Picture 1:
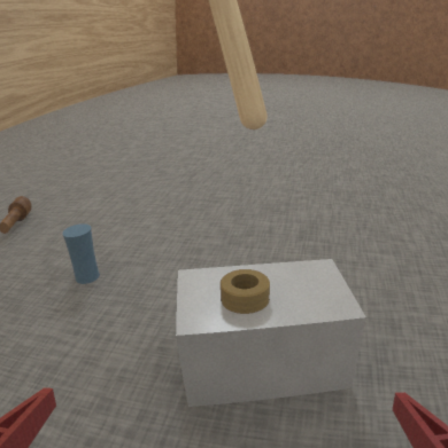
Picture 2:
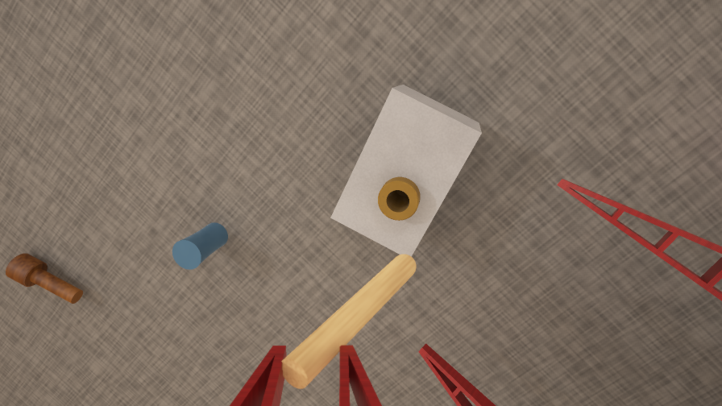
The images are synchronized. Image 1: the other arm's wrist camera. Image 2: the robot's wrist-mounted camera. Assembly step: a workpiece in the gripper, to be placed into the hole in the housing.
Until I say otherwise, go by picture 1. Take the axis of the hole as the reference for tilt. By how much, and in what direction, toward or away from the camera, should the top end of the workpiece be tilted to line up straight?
14° toward the camera
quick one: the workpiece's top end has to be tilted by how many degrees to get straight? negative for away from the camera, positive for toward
+14°
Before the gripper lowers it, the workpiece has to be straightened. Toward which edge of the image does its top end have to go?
Right
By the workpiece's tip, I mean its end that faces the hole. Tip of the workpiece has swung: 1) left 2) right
2
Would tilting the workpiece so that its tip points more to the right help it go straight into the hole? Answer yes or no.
no
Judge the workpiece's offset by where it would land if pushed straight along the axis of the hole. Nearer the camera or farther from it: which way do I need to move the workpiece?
Farther from it.
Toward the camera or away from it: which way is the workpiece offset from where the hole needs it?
Toward
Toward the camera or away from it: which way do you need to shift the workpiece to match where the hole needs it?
Away
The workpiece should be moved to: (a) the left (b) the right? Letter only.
a
